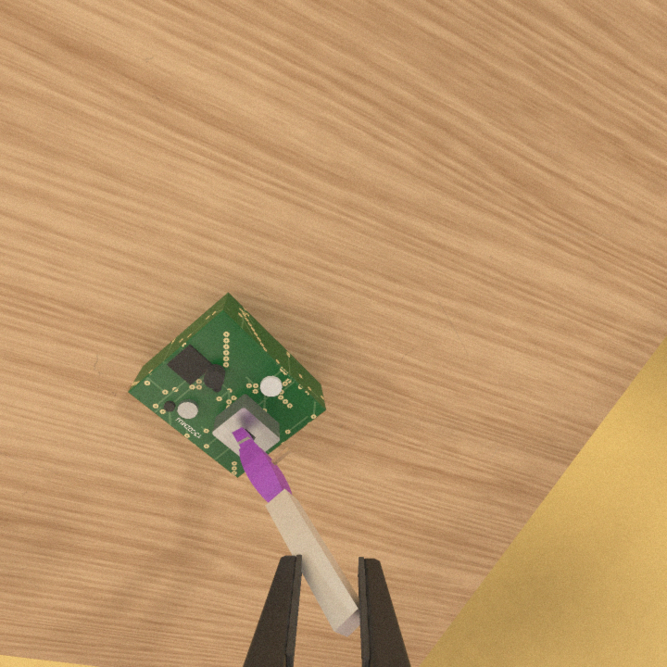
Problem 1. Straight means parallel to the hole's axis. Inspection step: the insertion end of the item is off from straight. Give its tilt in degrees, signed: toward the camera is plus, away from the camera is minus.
5°
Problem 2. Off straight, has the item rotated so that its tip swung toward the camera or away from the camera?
Toward the camera
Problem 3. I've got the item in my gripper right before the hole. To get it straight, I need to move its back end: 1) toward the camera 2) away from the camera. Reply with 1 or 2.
1
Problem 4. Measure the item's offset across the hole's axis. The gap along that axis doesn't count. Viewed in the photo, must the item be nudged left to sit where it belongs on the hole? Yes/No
No
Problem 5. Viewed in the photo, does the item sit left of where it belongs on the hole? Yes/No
Yes
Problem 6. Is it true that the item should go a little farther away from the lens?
Yes
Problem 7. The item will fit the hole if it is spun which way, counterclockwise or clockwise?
counterclockwise
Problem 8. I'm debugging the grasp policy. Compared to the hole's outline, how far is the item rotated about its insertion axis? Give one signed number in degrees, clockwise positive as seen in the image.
10°
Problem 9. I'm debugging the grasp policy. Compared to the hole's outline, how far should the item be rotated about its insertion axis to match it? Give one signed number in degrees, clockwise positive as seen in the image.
-10°
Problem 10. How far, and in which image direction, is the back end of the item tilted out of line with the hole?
26° to the right
